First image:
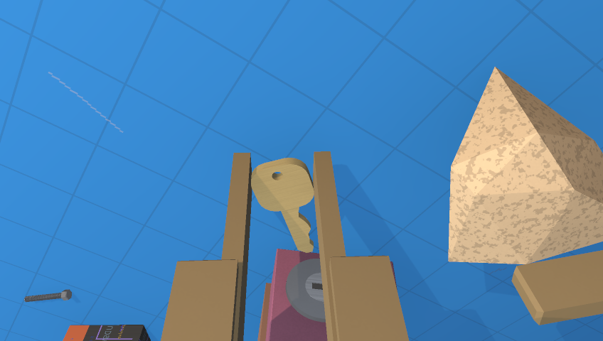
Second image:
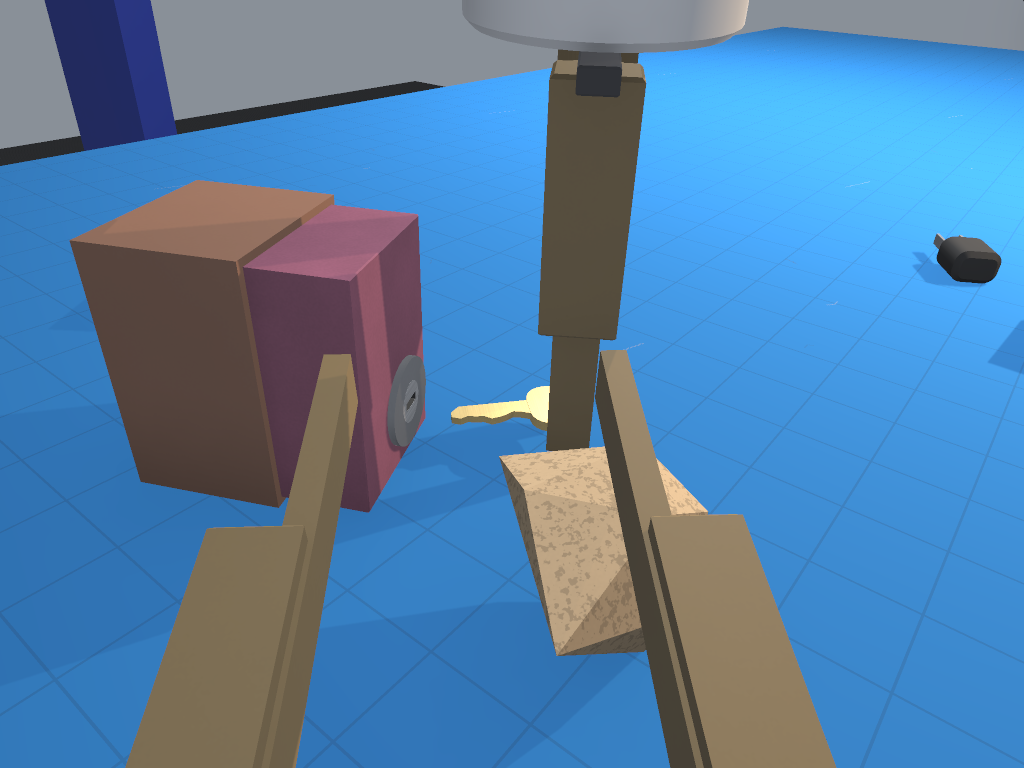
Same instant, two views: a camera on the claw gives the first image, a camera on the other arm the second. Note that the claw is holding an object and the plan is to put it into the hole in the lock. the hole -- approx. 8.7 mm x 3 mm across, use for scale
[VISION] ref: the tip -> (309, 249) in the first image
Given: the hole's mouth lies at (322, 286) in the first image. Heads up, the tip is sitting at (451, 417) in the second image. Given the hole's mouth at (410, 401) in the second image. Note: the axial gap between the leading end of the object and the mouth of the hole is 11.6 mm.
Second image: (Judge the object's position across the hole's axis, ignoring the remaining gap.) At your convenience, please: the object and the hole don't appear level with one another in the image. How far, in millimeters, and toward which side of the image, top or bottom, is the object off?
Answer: Toward the bottom, 3 mm
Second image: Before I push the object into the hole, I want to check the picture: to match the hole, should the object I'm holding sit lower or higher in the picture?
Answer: higher
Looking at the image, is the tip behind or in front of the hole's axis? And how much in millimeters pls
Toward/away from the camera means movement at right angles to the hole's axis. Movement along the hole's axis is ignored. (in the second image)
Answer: 11 mm behind
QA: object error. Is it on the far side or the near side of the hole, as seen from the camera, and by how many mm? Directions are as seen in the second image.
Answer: Far side, 11 mm
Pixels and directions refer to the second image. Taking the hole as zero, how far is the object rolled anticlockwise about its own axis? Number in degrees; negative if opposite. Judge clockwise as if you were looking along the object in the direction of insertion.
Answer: 4
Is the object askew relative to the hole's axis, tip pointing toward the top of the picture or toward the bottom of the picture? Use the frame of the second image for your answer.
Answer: Down
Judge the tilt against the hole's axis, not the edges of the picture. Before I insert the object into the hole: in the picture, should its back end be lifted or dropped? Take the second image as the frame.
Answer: Dropped
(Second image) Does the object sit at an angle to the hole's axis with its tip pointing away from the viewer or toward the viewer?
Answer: Toward
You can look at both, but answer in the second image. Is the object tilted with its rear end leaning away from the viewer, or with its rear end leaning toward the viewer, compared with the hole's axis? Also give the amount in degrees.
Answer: 19° away
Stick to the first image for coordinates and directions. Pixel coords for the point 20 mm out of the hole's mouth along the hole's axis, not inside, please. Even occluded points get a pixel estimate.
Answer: (330, 255)
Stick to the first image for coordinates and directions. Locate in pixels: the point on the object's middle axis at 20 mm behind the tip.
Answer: (296, 217)
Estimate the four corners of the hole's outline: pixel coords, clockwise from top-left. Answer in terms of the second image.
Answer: (415, 390), (415, 398), (406, 412), (406, 404)
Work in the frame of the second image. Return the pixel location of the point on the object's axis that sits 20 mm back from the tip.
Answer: (508, 412)
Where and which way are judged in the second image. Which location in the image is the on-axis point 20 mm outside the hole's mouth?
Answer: (469, 410)
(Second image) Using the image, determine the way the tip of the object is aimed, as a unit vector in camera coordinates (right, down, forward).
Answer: [-0.98, 0.09, -0.16]
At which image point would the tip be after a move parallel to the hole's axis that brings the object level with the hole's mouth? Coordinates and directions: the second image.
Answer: (419, 412)
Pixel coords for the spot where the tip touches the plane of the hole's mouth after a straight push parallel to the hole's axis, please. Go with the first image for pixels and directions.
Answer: (305, 267)
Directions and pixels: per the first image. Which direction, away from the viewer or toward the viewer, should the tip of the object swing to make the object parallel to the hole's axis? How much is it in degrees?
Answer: 6° toward
